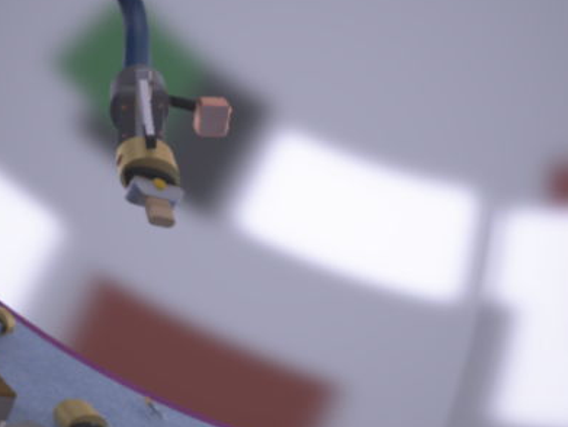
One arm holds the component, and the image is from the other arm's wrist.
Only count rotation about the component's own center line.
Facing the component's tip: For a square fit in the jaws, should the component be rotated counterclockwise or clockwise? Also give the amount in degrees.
26° counterclockwise
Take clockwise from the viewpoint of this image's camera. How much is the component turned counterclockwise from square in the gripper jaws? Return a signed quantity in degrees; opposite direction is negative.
-26
